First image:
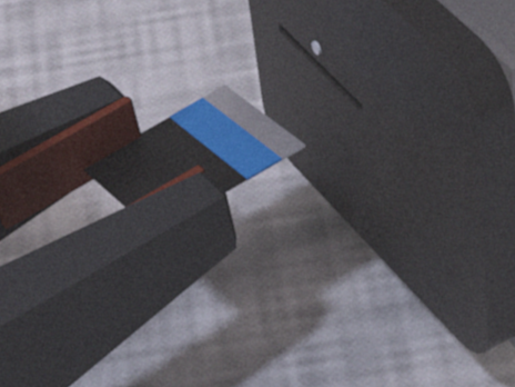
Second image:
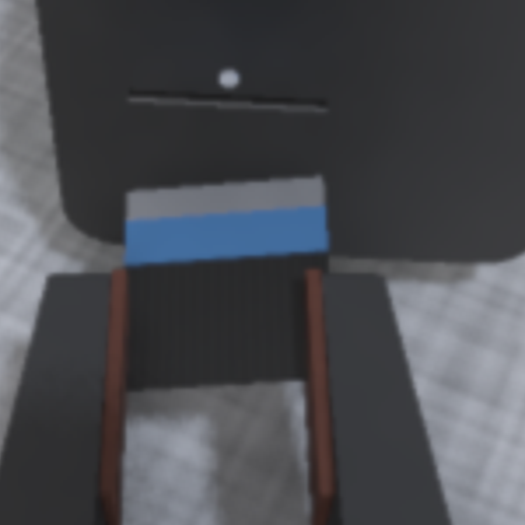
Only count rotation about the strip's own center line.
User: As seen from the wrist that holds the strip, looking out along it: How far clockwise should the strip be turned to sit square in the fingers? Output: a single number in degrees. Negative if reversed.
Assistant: 7.6
